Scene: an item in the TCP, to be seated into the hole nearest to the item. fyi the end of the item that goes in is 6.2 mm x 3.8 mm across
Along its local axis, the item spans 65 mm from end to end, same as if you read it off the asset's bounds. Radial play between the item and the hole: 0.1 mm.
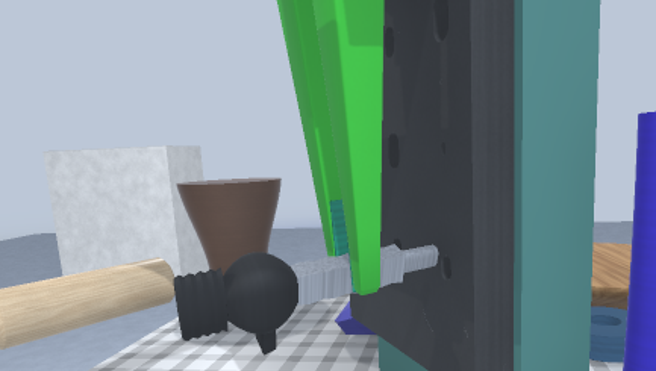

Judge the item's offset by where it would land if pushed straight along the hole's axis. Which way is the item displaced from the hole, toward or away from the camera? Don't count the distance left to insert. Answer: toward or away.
away

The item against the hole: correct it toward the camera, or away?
toward the camera

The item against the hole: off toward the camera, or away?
away

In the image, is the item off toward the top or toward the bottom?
Top

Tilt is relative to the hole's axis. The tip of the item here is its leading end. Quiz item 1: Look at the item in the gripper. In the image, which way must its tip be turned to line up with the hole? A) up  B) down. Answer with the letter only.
B

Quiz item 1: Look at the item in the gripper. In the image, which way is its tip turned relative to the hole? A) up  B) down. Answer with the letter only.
A
